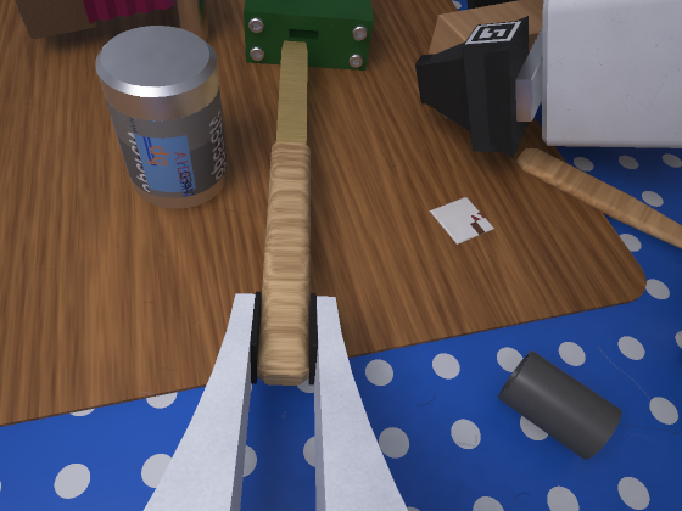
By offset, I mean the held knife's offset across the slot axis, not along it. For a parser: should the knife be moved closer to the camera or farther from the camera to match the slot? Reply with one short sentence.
It should be moved farther from the camera.
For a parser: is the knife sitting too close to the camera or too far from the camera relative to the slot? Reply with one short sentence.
It is too close to the camera.
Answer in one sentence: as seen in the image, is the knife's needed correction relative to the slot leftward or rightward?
Its needed correction is rightward.
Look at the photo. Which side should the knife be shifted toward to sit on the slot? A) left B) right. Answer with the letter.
B
